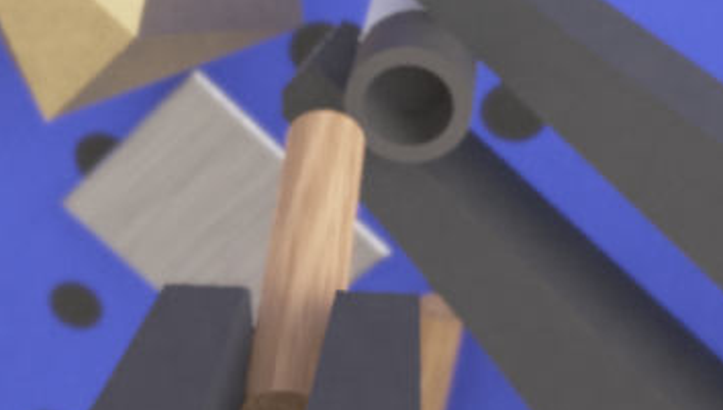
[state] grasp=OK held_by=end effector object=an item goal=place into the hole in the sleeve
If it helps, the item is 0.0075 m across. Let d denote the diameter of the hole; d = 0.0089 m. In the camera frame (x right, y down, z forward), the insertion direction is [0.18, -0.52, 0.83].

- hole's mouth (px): (408, 106)
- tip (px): (325, 140)
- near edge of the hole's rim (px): (418, 66)
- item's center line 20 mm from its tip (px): (303, 292)
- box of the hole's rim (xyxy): [363, 64, 453, 145]
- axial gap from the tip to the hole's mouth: 0.004 m
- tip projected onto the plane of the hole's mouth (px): (331, 119)

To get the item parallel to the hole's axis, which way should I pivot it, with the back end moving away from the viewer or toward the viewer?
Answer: toward

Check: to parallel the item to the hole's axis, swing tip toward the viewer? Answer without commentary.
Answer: no

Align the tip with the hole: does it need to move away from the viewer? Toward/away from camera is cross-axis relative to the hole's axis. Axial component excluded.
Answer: no

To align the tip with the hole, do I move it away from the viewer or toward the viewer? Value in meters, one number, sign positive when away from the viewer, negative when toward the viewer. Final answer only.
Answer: -0.003

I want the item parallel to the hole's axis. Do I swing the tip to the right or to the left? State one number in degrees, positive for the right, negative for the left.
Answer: 5

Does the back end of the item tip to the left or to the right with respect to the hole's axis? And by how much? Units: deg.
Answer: 5° right
